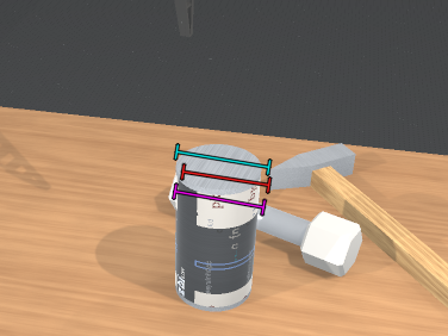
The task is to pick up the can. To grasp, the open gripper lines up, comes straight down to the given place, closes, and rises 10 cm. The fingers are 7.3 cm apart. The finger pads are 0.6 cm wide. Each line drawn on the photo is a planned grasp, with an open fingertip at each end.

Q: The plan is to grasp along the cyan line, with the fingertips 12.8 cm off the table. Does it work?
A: No
